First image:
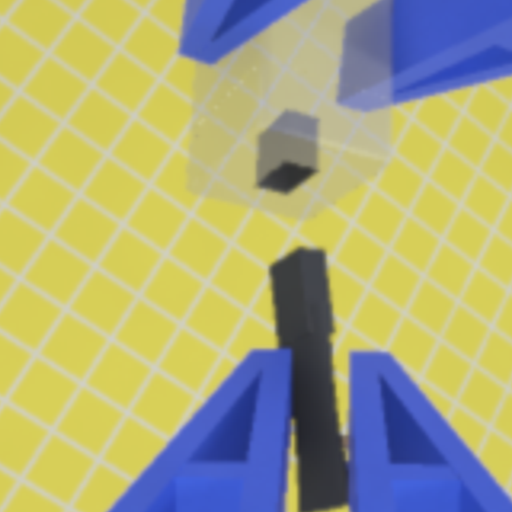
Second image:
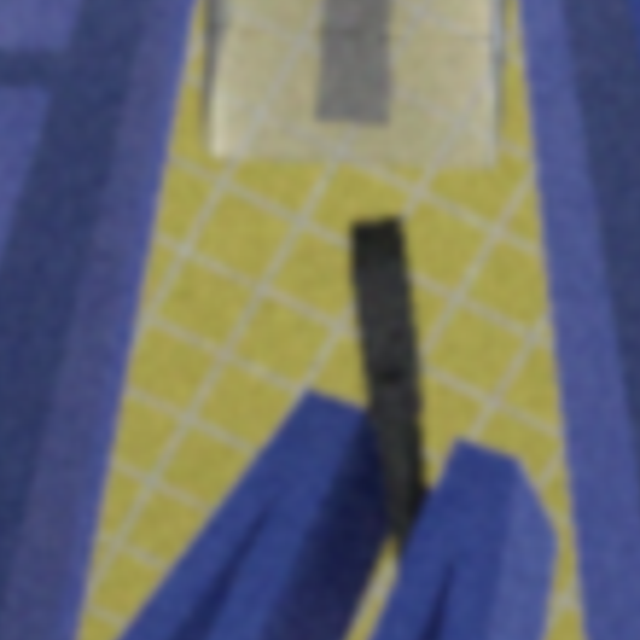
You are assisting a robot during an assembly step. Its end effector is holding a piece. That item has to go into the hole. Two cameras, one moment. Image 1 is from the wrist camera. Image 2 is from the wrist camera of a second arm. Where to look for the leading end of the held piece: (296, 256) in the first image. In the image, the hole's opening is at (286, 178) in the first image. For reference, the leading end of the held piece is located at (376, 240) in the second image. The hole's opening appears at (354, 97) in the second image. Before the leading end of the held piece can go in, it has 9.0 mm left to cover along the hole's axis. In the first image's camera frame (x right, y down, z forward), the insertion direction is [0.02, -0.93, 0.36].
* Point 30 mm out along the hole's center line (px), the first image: (275, 443)
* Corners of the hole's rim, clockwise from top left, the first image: (255, 186), (285, 162), (317, 170), (286, 194)
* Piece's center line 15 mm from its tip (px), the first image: (311, 390)
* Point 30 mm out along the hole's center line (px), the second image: (334, 562)
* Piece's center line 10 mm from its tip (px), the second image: (396, 395)
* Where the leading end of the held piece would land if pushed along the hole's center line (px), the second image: (383, 97)
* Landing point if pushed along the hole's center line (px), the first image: (299, 182)
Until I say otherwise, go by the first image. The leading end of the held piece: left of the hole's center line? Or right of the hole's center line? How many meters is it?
0.0015 m right
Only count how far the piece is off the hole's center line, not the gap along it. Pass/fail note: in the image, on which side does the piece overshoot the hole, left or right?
Right
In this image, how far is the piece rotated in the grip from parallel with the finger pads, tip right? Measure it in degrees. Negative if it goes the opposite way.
-8
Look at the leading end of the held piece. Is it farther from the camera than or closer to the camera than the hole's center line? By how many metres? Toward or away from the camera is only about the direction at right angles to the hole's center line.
0.0009 m farther
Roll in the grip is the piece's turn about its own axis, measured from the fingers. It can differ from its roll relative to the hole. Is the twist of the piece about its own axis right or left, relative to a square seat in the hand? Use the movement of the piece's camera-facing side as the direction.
Right
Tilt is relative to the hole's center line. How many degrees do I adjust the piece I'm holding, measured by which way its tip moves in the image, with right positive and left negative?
8°
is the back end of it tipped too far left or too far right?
right
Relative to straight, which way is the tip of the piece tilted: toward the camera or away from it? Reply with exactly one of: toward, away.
toward
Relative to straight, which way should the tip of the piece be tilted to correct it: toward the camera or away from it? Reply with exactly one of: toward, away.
away
